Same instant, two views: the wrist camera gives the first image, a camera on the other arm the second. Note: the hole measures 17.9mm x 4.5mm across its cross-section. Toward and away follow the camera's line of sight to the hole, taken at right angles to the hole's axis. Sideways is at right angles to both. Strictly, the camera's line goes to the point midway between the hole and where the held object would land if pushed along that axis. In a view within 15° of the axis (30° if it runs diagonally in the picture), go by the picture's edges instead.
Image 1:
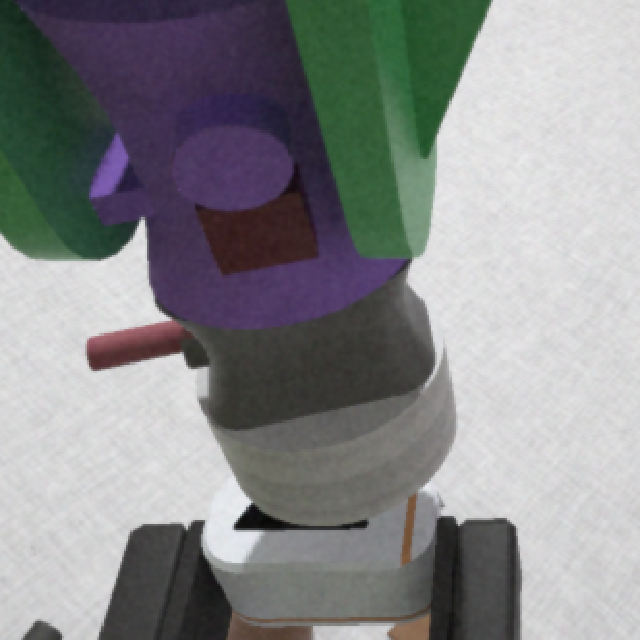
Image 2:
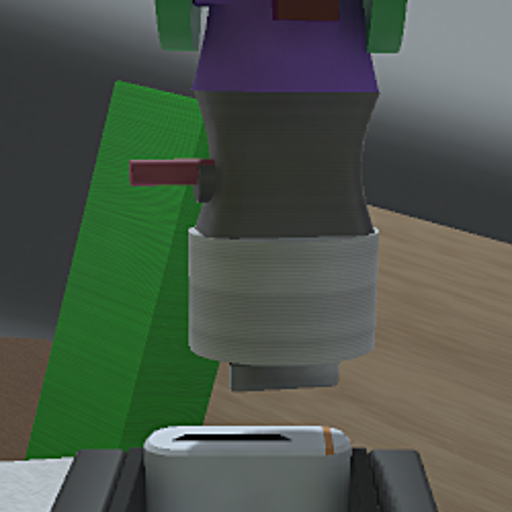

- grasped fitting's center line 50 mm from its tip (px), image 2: (286, 37)

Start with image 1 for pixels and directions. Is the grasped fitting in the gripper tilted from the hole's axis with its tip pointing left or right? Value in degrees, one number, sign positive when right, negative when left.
1
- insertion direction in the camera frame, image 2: [0.00, 0.97, 0.24]

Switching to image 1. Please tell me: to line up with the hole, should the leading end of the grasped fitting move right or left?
left

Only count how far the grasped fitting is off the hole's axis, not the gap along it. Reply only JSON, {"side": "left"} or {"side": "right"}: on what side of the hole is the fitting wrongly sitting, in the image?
{"side": "right"}
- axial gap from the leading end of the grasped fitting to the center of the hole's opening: 7.1 mm
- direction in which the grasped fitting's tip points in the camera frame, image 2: [-0.01, 0.95, 0.31]

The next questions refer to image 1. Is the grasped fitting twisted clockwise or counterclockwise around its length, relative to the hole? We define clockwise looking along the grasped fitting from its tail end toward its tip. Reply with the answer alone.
counterclockwise

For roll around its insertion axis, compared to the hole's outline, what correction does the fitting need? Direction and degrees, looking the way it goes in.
Clockwise 14°
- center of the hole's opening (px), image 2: (232, 437)
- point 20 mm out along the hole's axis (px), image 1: (270, 426)
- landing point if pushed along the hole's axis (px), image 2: (282, 431)
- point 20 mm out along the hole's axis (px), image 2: (231, 305)
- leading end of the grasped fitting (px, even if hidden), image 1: (354, 459)
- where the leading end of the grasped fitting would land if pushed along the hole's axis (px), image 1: (363, 488)
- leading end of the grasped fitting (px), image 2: (282, 386)

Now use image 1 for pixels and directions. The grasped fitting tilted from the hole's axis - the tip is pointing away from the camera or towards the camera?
away

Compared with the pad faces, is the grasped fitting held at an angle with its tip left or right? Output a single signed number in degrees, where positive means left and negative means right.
0
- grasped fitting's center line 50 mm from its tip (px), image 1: (270, 192)
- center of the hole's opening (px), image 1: (302, 514)

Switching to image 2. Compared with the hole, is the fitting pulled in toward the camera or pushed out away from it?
Pushed out

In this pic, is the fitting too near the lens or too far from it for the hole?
Too far
